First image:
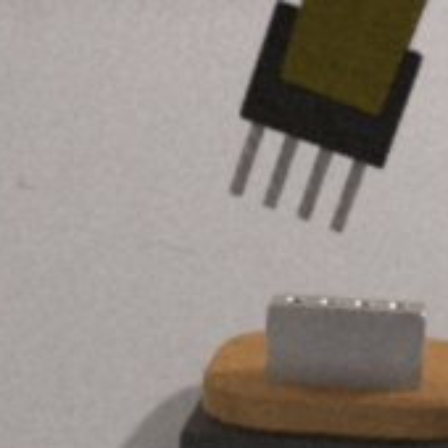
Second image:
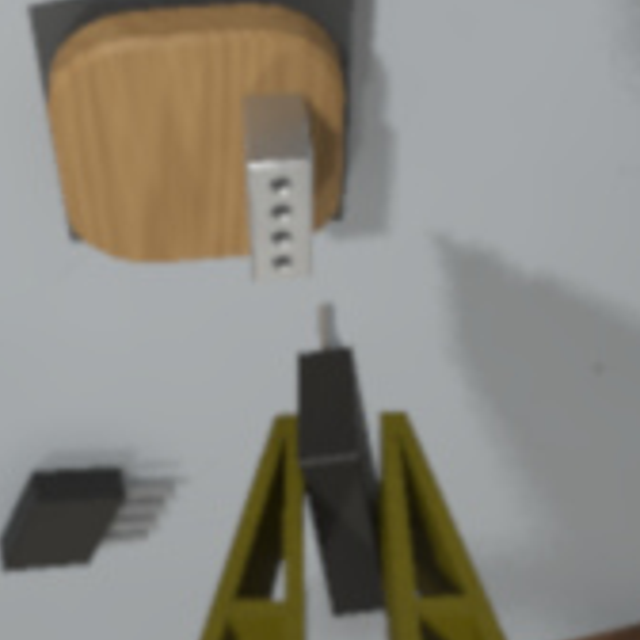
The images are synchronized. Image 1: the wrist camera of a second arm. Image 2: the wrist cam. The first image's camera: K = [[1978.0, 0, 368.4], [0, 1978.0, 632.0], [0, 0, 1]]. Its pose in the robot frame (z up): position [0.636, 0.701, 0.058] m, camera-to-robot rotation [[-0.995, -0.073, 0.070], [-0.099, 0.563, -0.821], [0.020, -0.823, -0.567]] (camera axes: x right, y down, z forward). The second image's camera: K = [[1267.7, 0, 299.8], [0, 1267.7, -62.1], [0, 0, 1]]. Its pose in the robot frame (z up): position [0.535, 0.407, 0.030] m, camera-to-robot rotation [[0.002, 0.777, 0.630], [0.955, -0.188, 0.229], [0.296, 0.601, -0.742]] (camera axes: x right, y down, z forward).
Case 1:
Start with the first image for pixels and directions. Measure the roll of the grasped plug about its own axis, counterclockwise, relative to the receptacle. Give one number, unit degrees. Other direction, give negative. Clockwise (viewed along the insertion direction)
8.8
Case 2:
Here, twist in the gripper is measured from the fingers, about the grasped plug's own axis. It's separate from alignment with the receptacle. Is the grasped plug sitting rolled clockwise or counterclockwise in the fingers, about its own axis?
counterclockwise
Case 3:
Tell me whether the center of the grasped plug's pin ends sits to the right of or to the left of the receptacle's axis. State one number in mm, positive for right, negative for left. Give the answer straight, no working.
-9.4
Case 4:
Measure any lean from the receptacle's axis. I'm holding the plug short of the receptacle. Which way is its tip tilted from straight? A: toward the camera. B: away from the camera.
A
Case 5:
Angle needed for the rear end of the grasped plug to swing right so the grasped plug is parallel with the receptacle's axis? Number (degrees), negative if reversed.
-17.9
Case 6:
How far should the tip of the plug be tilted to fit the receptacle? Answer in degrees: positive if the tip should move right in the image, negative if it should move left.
+17.9°
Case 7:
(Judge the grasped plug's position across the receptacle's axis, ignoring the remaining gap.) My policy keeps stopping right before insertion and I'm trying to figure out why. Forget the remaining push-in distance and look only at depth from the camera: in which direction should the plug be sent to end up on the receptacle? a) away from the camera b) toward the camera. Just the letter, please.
a
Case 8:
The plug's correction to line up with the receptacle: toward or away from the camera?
Away
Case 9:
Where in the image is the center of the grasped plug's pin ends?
(285, 212)
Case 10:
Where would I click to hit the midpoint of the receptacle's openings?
(348, 303)
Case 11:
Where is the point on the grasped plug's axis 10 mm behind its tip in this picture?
(309, 145)
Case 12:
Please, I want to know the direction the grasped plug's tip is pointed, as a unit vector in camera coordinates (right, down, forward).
[-0.34, 0.89, 0.31]
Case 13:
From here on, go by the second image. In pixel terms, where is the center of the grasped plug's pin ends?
(336, 359)
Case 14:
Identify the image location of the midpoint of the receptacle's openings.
(281, 225)
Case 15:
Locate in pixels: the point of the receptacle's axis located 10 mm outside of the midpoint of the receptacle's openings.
(289, 292)
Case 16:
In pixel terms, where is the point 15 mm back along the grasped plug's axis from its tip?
(341, 451)
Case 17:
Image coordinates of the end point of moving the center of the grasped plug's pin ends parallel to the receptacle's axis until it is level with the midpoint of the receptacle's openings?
(324, 265)
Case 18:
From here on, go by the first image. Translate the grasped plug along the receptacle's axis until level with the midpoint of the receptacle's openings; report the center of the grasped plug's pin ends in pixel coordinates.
(283, 308)
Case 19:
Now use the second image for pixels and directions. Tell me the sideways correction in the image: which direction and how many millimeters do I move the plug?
Left, 4.7 mm
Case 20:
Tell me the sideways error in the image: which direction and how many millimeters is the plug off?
Right, 4.7 mm
